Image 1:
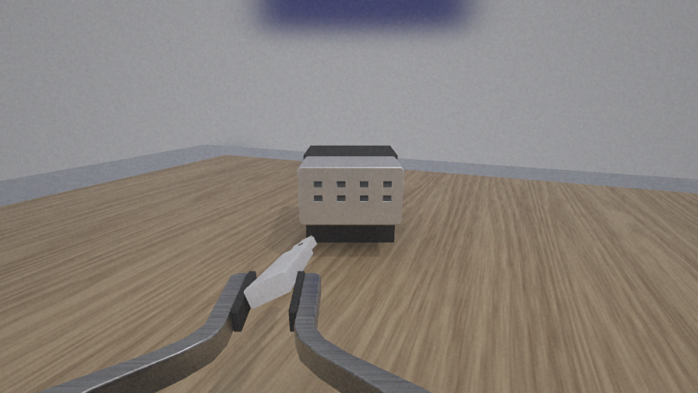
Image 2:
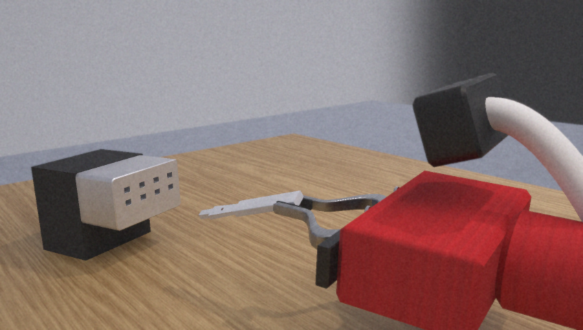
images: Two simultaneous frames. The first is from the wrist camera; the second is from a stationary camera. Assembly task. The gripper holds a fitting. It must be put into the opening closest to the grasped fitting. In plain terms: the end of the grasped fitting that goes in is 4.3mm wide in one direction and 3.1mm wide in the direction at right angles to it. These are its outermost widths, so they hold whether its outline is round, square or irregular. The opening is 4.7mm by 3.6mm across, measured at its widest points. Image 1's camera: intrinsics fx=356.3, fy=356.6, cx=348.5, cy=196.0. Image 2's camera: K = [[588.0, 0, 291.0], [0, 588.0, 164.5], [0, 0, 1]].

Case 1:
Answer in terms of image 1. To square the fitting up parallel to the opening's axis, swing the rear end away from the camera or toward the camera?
away
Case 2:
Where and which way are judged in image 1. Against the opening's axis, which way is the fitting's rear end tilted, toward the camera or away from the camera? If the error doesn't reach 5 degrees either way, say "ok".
toward
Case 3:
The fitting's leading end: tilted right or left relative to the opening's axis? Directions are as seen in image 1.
right
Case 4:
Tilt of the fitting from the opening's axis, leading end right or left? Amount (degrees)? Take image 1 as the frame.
right, 5 degrees
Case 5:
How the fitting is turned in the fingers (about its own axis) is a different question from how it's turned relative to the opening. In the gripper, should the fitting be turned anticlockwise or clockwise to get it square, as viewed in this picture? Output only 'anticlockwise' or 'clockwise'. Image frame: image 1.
clockwise
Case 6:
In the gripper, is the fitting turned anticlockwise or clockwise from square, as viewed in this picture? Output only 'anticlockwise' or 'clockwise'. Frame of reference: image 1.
anticlockwise
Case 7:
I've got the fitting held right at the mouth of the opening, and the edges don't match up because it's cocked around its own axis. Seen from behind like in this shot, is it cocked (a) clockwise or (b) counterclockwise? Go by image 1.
b
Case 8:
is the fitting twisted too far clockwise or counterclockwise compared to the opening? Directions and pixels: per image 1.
counterclockwise
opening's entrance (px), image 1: [318, 198]
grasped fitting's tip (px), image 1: [308, 241]
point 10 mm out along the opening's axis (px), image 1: [316, 204]
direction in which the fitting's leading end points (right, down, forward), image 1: [0.01, -0.02, 1.00]
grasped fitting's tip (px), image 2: [201, 214]
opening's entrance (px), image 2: [128, 202]
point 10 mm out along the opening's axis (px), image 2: [139, 204]
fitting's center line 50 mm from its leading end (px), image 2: [269, 203]
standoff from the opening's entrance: 58.2 mm
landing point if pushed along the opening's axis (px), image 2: [129, 202]
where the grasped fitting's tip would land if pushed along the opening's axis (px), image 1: [320, 199]
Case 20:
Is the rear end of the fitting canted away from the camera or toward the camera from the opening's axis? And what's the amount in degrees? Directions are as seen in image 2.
toward, 7 degrees
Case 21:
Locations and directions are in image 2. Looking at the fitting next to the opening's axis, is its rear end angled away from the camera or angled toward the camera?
toward
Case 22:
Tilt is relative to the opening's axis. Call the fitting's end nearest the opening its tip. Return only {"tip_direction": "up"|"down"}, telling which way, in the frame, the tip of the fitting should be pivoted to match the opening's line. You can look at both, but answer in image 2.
{"tip_direction": "up"}
